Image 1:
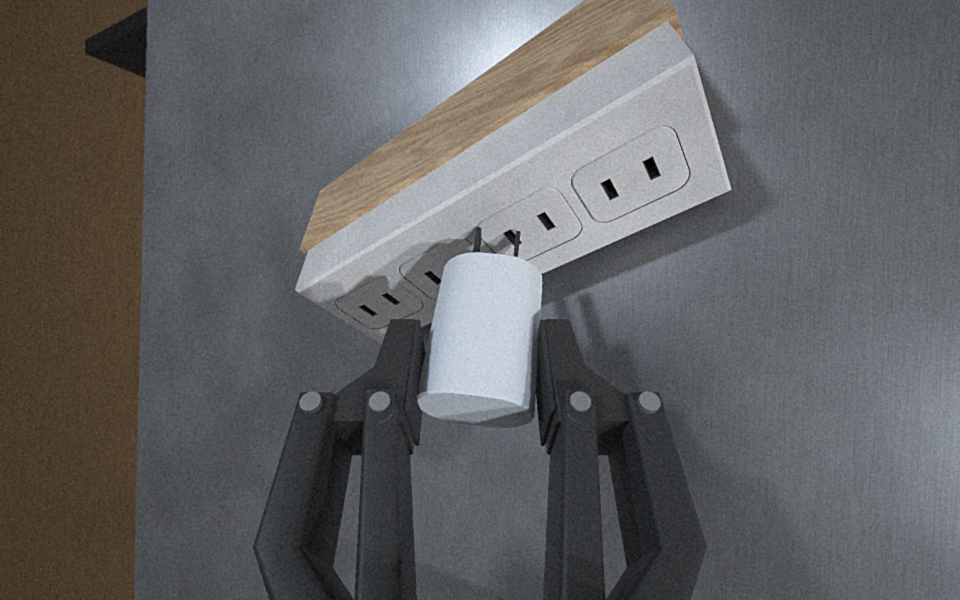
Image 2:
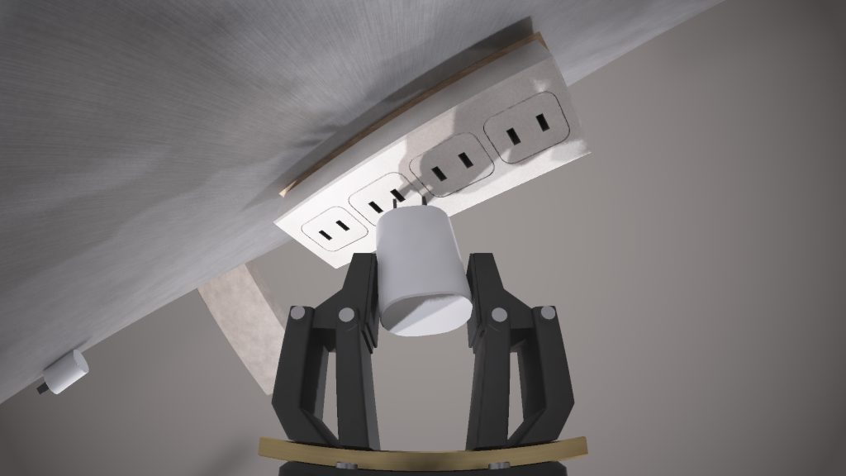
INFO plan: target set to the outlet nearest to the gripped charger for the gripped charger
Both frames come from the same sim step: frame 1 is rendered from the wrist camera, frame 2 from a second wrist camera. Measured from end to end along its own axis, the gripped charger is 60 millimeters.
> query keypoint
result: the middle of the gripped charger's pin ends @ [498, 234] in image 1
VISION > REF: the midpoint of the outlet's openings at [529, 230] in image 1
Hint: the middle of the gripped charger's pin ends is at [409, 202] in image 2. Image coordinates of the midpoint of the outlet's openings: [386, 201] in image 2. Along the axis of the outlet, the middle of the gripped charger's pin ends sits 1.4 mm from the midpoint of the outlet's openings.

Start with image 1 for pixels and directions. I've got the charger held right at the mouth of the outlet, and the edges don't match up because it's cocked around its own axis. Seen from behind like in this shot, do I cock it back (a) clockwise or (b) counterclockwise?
b
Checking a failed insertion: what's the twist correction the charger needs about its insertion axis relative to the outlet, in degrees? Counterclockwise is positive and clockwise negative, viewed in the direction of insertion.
35°
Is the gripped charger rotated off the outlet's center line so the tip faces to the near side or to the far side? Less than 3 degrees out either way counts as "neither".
near side
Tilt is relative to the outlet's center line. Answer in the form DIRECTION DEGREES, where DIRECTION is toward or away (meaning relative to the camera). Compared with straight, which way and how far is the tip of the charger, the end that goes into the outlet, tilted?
toward 5
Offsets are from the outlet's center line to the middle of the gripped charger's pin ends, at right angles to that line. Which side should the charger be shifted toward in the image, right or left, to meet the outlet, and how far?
Right, 10.2 mm
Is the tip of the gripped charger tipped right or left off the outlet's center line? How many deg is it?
9 degrees right
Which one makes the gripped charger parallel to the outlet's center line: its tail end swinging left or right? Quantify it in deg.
9 degrees right
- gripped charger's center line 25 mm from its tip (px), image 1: [489, 297]
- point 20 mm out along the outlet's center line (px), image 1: [534, 274]
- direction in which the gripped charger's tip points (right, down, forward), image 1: [0.13, -0.83, 0.54]
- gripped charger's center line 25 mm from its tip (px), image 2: [415, 241]
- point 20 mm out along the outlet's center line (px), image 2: [382, 234]
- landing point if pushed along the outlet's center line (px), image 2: [409, 200]
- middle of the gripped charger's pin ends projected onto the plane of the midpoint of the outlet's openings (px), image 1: [498, 231]
